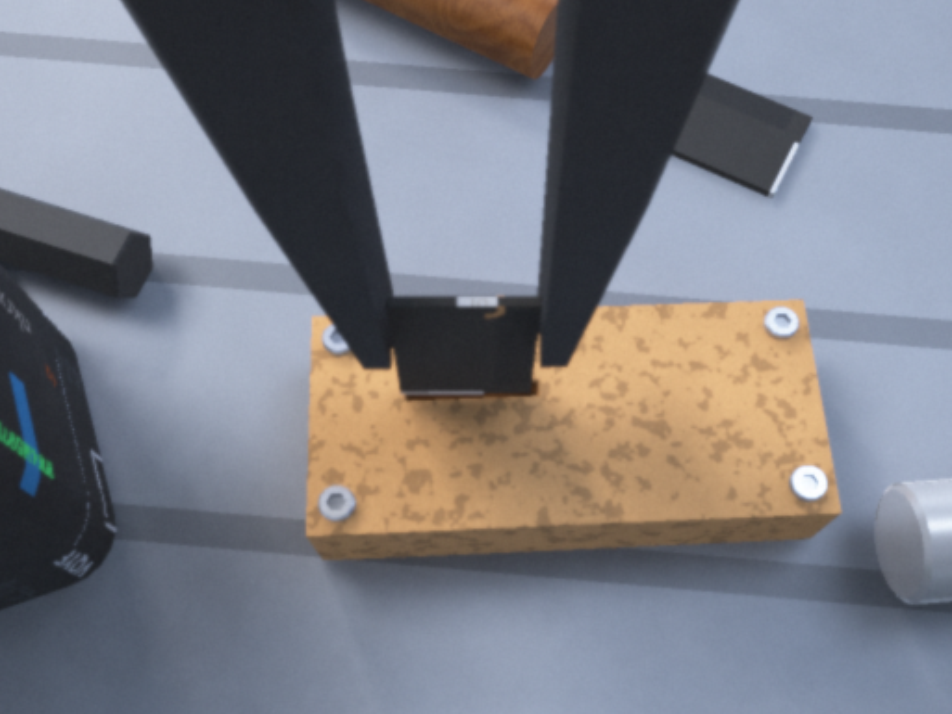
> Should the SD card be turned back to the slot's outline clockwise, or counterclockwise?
counterclockwise
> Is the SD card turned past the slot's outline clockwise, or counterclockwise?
clockwise
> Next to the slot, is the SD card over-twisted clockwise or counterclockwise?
clockwise
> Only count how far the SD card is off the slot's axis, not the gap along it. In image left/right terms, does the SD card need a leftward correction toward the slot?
No
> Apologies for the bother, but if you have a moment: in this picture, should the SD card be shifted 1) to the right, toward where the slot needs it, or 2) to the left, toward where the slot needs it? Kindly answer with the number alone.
1
